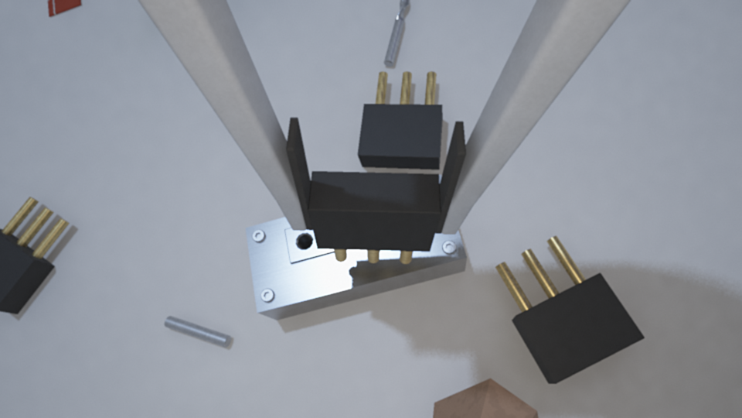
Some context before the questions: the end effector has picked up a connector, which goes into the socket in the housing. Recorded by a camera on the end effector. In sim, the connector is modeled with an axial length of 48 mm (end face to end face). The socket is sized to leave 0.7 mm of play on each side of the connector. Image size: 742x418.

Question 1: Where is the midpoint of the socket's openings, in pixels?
(332, 233)

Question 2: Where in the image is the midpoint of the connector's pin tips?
(373, 257)

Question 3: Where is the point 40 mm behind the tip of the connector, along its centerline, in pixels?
(374, 205)

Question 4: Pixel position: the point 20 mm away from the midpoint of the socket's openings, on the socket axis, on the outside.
(320, 217)

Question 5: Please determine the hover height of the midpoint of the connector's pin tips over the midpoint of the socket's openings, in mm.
9.4 mm

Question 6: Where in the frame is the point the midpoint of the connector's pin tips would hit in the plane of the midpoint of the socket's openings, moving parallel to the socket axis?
(376, 263)

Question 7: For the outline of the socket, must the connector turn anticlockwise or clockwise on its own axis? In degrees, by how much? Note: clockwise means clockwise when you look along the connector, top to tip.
anticlockwise, 14°

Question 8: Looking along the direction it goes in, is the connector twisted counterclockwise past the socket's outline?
No.

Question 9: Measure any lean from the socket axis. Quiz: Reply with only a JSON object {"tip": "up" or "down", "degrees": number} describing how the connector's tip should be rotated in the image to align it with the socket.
{"tip": "up", "degrees": 8}

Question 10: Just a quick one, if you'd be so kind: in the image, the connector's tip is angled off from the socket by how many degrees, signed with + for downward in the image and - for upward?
+8°

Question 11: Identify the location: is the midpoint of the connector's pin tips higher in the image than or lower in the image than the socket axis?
lower

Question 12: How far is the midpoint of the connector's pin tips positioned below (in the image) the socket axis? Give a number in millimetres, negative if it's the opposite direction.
12.9

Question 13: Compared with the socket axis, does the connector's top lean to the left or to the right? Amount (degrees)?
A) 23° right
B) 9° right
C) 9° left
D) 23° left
B

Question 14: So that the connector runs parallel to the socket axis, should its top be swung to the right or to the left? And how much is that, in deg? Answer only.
left, 9°
